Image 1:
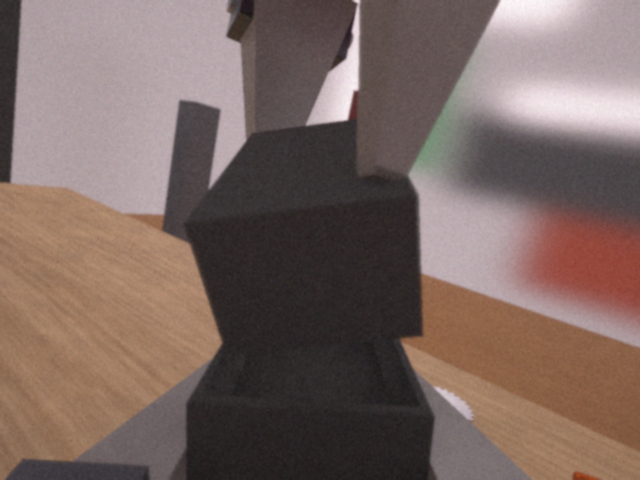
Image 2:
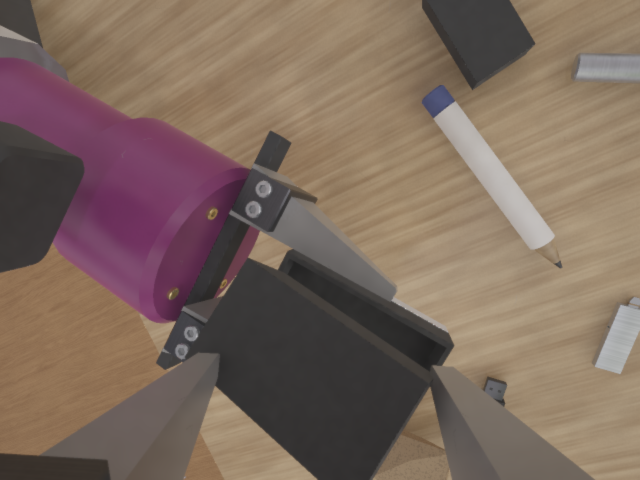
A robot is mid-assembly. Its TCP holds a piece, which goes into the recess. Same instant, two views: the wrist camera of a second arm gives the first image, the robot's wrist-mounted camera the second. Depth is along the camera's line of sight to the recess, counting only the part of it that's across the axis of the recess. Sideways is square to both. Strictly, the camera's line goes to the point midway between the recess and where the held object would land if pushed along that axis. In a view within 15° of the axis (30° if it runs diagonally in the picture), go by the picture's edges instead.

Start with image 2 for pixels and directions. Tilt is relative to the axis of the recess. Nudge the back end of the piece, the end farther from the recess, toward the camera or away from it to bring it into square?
Away from it
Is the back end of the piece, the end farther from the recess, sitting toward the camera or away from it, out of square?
Toward the camera
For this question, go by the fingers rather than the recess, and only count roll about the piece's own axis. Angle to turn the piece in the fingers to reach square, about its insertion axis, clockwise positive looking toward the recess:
-31.1°
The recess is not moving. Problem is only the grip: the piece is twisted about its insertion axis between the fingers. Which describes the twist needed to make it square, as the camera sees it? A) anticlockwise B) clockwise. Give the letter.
A
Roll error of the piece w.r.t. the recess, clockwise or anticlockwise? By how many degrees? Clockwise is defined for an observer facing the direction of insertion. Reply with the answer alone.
clockwise, 1.2 deg
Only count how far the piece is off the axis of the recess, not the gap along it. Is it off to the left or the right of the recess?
left
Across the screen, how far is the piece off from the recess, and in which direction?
2.5 mm to the left
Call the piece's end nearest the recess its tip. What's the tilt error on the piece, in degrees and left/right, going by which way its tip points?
15.7° right
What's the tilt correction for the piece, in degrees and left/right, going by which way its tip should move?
15.7° left
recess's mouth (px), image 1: (315, 330)
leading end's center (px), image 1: (324, 260)
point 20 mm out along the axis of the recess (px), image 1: (320, 246)
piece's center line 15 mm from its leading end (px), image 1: (314, 197)
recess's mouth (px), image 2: (340, 346)
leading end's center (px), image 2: (324, 365)
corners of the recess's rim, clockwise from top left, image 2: (289, 258), (446, 347), (392, 436), (243, 346)
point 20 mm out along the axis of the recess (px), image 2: (332, 369)
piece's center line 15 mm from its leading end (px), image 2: (306, 367)
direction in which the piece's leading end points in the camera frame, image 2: [0.33, 0.23, 0.92]
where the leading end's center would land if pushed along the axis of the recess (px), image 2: (332, 346)
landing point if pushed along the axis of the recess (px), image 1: (320, 335)
